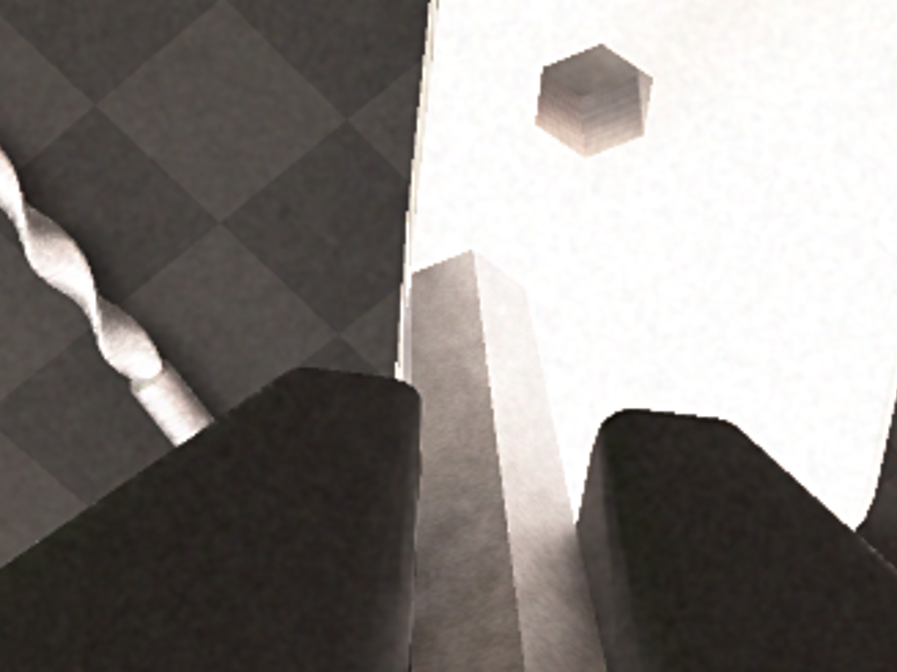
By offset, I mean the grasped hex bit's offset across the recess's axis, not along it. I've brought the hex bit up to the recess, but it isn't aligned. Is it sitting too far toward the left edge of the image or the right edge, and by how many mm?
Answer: The left edge, 8.8 mm

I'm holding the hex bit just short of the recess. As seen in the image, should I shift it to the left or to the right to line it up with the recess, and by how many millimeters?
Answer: To the right, 8.8 mm

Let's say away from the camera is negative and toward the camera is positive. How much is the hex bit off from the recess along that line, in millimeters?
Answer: -4.5 mm

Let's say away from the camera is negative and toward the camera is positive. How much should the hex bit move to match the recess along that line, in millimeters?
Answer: +4.5 mm

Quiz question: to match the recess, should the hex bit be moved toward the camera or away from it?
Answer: Toward it

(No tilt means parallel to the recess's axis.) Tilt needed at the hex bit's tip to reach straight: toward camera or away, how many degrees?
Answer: Toward, 17°

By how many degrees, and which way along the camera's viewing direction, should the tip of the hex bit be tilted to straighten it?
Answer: 17° toward the camera

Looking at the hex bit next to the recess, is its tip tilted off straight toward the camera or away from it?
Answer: Its tip is tilted off away from the camera.

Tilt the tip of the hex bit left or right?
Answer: Right
